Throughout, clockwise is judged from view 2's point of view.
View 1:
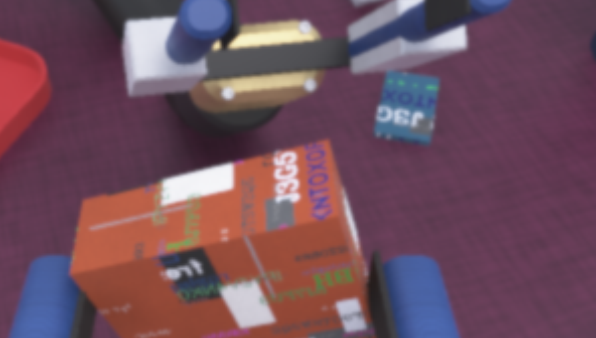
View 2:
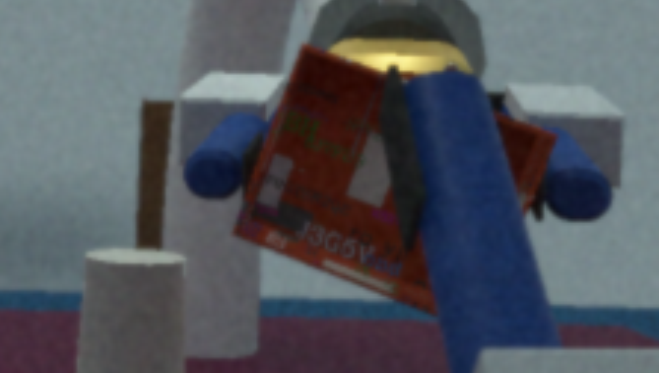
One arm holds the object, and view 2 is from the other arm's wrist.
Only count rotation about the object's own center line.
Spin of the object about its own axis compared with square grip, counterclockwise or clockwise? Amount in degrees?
18° clockwise

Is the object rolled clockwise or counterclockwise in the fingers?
clockwise
